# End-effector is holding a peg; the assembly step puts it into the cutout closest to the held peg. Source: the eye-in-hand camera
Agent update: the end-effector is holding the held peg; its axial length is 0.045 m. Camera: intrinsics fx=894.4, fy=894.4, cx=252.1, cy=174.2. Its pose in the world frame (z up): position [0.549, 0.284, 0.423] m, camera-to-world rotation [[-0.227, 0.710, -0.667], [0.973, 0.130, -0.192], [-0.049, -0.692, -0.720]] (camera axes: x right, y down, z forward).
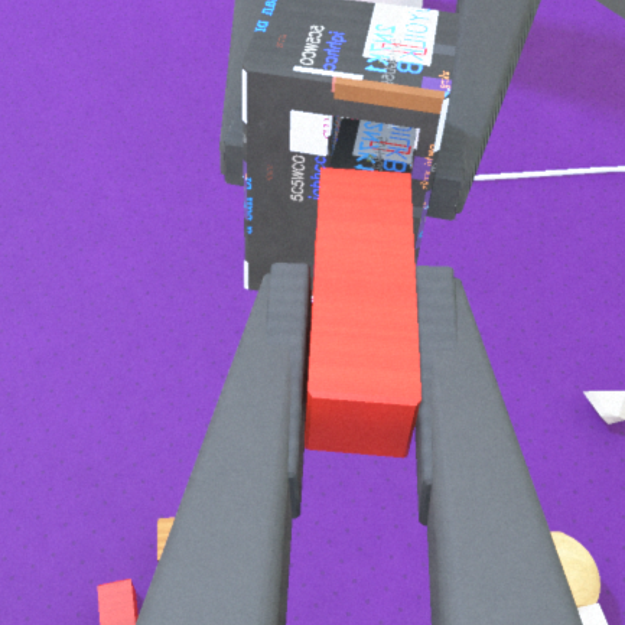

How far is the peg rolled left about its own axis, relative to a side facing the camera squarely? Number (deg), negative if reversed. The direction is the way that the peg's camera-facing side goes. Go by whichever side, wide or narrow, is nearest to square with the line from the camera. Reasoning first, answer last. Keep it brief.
Across its tip, its midline runs from [322, 196] to [401, 201]
Square to the camera, that would run from [322, 198] to [401, 199]
So it's rolled about 4° right
=> -4

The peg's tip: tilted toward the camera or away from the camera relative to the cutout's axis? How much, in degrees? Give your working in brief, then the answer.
Tip at [361, 199]
30 mm back along its center line: [360, 340]
If it were straight, that would be at [333, 338]
The difference has a component of 2.2 px toward the camera
At about 3.93 px/mm, that's 2.2 / 3.93 = 0.6 mm
Its rear end leans asin(0.6 / 30) = 1° that way, so its tip points away from the camera
=> Away, 1 degree

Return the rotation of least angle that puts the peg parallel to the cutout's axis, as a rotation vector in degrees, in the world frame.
[0, 0, -8]

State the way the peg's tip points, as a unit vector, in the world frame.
[-0.99, -0.14, -0.05]

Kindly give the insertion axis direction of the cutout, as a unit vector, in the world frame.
[-1.00, 0.00, -0.04]

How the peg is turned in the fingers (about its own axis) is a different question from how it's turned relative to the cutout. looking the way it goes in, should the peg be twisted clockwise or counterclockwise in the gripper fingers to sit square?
counterclockwise

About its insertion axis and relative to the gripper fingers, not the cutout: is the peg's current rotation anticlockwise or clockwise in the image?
clockwise

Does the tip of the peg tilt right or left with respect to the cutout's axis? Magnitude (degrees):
Left, 8 degrees

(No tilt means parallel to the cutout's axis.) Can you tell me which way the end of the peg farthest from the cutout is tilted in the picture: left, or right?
Right

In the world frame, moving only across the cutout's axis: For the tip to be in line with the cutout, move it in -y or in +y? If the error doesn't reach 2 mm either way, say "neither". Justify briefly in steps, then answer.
Move right ≈ -0.1 mm, along [0.00, 1.00, -0.10]
Move away from the camera ≈ -0.1 mm, along [0.04, -0.10, -0.99]
y: -0.1 × 1.0 + -0.1 × -0.1 = -0.1 mm
=> neither
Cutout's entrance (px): [370, 155]
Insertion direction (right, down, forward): [0.23, -0.68, 0.70]
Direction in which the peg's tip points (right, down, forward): [0.09, -0.69, 0.72]
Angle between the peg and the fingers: 0 degrees
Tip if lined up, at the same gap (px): [361, 198]
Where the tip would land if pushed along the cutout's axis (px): [370, 155]
